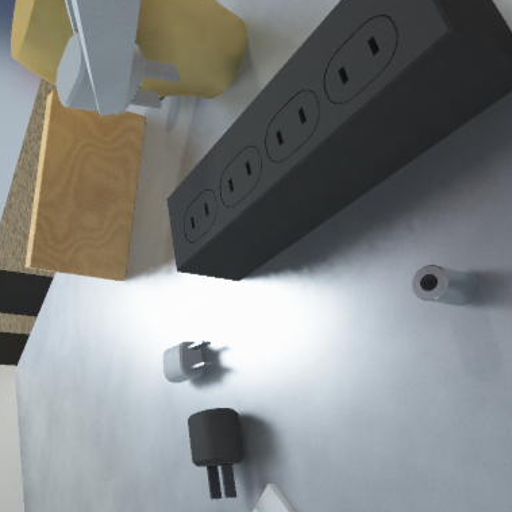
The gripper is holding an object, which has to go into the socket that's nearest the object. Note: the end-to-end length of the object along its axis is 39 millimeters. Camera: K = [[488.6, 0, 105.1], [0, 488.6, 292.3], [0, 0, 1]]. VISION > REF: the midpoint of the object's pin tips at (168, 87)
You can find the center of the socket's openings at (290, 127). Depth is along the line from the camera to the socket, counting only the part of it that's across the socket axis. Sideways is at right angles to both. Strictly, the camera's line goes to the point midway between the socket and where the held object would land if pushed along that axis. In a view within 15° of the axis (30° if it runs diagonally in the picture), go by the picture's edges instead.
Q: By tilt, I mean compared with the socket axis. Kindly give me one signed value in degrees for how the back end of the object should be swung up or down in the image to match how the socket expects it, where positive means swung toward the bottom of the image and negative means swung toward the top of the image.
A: -6°
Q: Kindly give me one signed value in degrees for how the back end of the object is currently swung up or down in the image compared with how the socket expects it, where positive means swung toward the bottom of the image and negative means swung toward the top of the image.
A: +6°
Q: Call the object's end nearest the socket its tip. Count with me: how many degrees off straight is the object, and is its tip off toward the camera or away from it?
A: 9 degrees, away from the camera.
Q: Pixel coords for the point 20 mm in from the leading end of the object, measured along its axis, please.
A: (119, 79)
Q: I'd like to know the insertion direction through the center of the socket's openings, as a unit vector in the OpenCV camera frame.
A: [0.92, 0.12, 0.38]
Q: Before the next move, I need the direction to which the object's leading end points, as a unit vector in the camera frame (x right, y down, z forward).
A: [0.89, -0.05, 0.45]
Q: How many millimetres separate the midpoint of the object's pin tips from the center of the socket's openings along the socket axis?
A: 56.6 mm
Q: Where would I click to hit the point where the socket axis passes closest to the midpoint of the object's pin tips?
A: (168, 87)
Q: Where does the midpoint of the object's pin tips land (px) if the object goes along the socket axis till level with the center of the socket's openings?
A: (290, 127)
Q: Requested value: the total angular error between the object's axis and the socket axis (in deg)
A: 11°
